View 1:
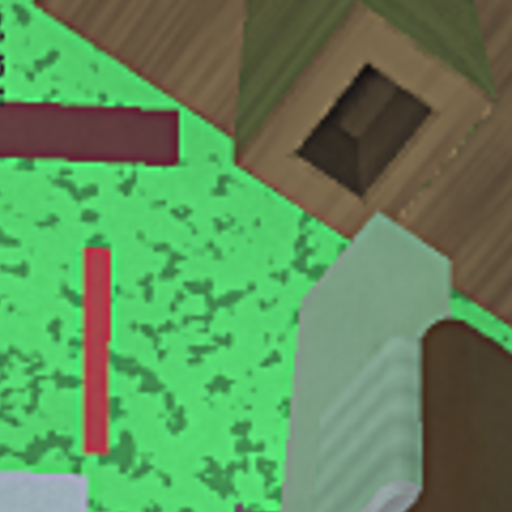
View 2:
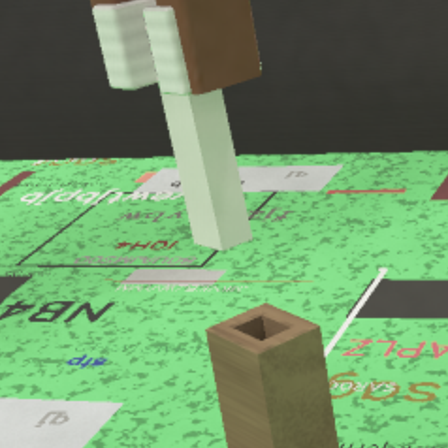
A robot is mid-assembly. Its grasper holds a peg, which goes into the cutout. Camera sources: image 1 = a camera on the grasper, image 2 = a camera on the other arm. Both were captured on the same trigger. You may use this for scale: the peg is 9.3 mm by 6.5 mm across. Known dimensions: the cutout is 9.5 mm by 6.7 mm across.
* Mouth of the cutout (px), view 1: (364, 134)
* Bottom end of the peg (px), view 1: (374, 278)
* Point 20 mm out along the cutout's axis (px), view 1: (371, 244)
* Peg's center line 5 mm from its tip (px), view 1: (373, 314)
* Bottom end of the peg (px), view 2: (223, 242)
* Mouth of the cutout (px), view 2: (261, 325)
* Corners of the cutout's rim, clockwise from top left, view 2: (232, 325), (261, 312), (292, 326), (262, 339)
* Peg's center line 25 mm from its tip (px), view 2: (194, 106)
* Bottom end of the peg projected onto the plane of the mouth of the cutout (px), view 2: (238, 327)
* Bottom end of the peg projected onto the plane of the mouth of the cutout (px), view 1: (367, 184)

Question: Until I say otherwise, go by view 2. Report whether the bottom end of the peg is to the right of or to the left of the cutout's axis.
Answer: Left

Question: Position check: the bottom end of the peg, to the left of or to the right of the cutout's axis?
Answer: Left

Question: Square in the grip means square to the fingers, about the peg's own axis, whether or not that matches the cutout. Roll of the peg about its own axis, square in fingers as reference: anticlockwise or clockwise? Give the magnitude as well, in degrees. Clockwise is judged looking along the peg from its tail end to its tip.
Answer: 0 deg

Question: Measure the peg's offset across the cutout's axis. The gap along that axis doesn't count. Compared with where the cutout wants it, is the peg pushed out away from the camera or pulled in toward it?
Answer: Pushed out

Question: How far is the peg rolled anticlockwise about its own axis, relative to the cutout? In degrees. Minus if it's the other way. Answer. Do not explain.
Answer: 0

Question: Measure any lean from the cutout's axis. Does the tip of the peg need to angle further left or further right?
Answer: Further left

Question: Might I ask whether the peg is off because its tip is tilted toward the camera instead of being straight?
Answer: Yes

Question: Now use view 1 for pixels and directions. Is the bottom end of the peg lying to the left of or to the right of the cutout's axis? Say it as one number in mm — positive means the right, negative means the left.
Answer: 0
